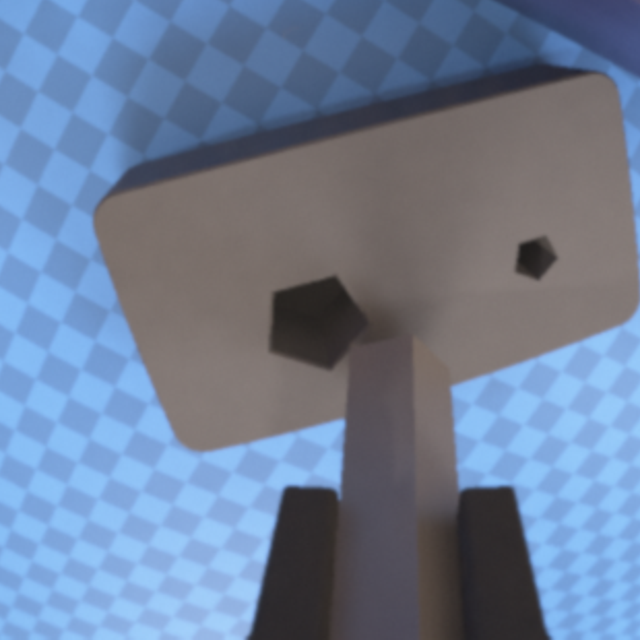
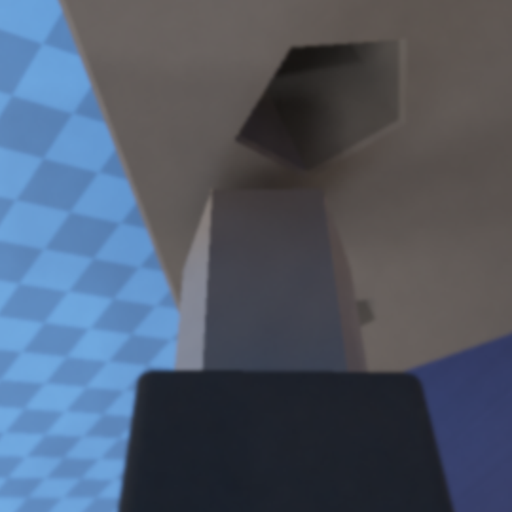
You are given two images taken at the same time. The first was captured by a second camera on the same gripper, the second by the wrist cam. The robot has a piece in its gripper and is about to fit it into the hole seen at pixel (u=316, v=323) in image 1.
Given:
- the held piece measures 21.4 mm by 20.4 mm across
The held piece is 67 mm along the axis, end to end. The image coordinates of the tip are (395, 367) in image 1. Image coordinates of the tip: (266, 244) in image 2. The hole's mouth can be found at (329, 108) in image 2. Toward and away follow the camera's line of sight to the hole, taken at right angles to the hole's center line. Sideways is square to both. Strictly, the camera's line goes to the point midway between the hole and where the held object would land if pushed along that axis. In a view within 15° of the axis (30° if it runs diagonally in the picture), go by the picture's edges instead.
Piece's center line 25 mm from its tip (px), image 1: (395, 464)
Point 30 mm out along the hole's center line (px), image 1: (334, 397)
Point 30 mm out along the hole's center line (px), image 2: (443, 311)
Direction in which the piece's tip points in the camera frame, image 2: [0.03, -0.55, 0.84]
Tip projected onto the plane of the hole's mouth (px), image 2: (251, 207)
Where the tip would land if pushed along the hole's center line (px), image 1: (389, 353)
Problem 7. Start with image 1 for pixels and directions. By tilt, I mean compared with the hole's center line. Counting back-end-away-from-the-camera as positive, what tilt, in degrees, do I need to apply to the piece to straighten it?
-14.4 degrees
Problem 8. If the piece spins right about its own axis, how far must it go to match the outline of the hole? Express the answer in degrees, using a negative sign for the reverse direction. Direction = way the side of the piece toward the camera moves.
8.3
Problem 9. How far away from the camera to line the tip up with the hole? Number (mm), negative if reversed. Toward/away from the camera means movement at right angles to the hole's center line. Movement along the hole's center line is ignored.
-12.6
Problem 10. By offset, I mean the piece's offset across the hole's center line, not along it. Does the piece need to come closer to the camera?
Yes.
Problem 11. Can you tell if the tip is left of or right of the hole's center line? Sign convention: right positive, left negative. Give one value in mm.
12.8
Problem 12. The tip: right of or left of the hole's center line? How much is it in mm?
12.8 mm right
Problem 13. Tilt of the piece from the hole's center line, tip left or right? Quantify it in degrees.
16.2° right
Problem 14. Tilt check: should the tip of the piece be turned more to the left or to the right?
left
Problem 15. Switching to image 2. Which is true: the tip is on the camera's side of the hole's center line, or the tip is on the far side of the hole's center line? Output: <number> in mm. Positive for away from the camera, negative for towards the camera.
10.9
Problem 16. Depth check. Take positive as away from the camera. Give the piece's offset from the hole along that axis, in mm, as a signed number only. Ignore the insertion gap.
+10.9
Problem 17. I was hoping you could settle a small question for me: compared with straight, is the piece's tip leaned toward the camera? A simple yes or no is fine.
No
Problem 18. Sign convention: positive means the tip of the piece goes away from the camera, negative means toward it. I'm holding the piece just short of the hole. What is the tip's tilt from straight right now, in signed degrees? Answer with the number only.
18.3
